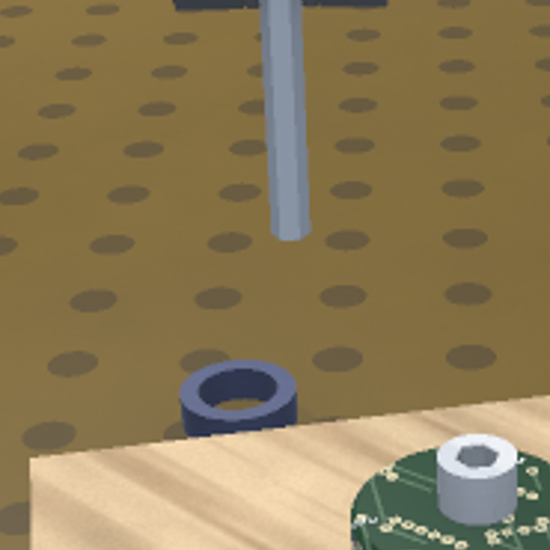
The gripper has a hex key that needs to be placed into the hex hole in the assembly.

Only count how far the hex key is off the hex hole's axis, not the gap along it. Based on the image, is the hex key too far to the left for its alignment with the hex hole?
Yes
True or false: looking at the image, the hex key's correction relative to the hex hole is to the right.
True
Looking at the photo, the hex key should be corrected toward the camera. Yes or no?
Yes
